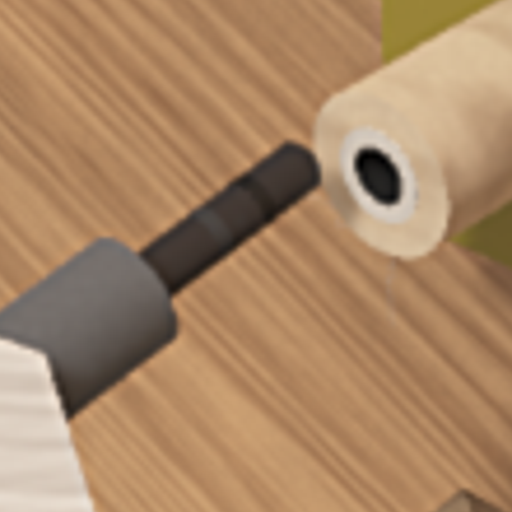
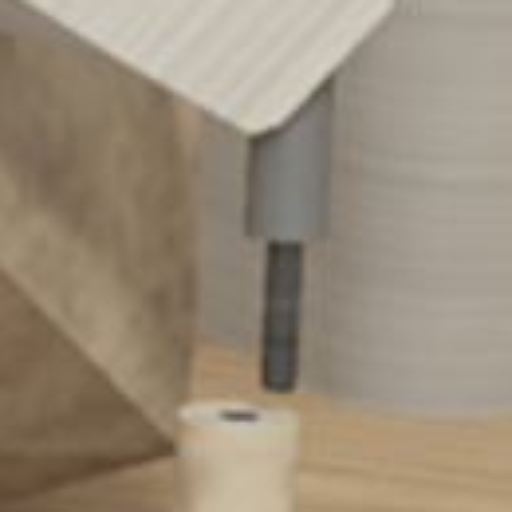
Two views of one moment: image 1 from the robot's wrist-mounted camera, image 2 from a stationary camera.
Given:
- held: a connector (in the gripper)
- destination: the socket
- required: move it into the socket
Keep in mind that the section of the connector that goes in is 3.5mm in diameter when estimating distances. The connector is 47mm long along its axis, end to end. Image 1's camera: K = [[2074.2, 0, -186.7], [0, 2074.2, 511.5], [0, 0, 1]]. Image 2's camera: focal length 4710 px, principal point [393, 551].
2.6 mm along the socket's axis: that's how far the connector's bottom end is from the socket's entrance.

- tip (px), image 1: [307, 160]
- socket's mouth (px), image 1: [378, 175]
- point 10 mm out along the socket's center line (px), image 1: [256, 249]
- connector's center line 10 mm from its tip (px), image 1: [185, 252]
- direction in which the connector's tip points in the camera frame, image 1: [0.78, -0.59, 0.21]
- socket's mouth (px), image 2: [238, 416]
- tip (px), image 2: [278, 391]
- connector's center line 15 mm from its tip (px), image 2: [286, 227]
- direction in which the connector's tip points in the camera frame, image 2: [-0.05, 0.99, 0.13]
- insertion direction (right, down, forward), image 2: [-0.08, 0.96, 0.28]
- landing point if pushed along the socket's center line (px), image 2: [276, 419]
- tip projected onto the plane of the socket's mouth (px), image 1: [339, 141]
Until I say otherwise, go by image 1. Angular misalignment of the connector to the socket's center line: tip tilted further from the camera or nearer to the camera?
nearer
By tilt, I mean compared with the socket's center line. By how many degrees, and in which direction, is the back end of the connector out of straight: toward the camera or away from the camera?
6.6°, away from the camera
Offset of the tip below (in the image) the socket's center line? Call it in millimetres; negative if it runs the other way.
-3.0
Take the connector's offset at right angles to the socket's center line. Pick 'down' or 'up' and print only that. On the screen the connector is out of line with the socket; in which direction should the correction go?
down
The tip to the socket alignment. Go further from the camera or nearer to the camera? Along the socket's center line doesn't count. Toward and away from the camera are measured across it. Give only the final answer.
nearer
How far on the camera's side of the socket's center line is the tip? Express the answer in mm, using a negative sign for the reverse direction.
-1.6
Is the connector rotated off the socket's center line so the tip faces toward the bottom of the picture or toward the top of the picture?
up
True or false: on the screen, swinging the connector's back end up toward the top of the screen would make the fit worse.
False
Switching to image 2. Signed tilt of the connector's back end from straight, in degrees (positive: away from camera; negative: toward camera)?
+8.6°
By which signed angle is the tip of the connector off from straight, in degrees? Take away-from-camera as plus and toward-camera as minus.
-8.6°
